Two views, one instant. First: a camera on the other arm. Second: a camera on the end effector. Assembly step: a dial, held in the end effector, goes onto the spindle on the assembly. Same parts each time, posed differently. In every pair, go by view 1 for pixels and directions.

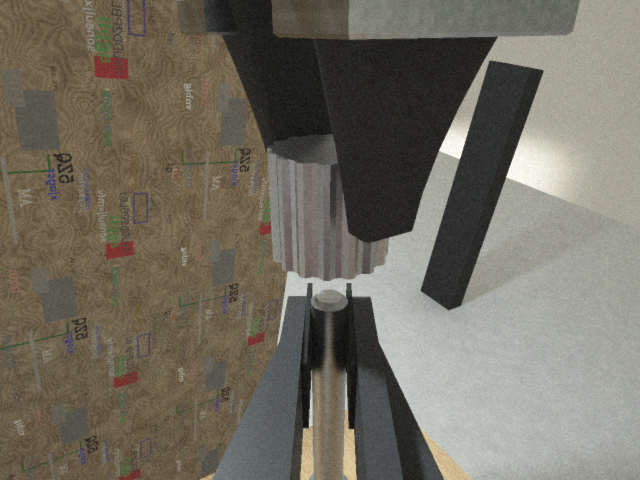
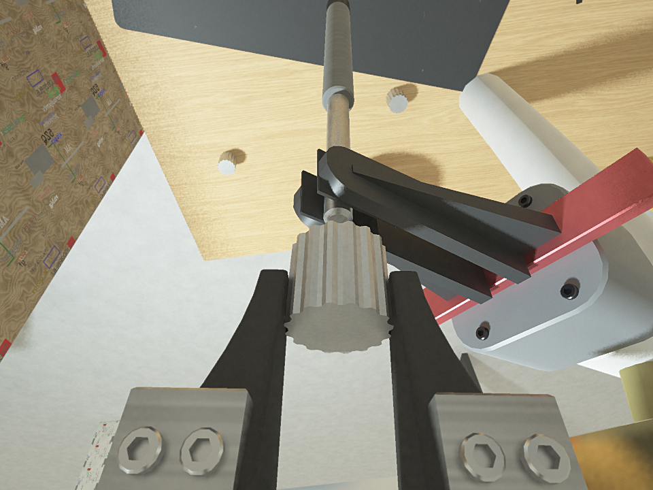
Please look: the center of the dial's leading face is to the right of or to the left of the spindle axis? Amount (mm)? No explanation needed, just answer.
0 mm
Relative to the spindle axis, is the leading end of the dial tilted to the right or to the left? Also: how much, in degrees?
0°

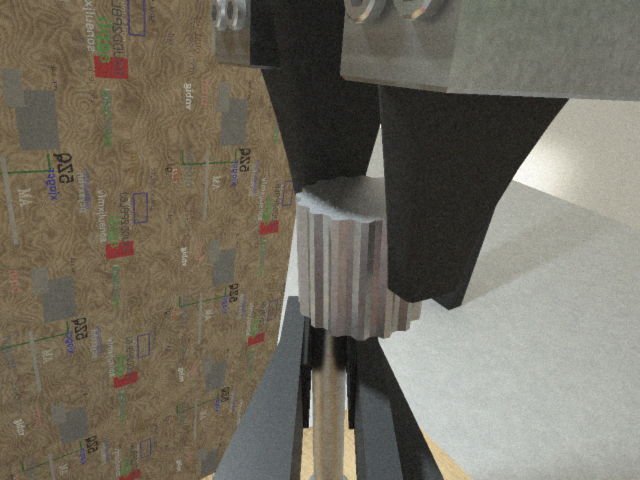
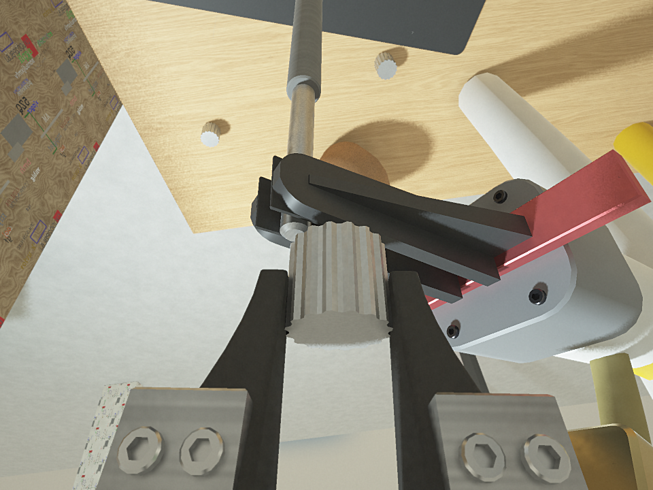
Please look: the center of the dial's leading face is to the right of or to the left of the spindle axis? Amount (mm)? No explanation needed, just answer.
right, 6 mm
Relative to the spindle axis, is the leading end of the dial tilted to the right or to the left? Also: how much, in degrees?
0°
